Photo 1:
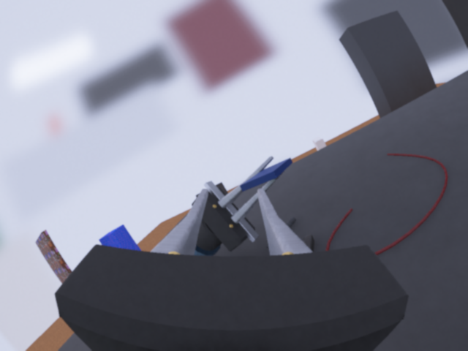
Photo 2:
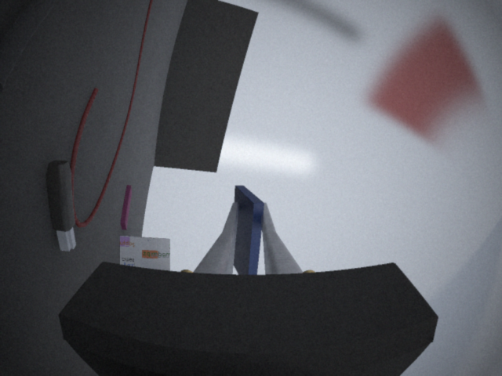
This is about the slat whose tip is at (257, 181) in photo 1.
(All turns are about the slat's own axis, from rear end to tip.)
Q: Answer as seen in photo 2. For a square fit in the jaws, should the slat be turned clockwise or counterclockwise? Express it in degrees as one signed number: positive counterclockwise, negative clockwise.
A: -21
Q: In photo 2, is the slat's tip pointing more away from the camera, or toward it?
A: Away
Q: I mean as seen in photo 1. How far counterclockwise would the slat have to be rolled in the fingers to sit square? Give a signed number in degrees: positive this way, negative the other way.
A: 21
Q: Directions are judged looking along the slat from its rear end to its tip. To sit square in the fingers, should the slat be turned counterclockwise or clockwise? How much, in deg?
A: 21° clockwise
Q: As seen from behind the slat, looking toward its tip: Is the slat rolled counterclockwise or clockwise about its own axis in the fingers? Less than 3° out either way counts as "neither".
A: Counterclockwise
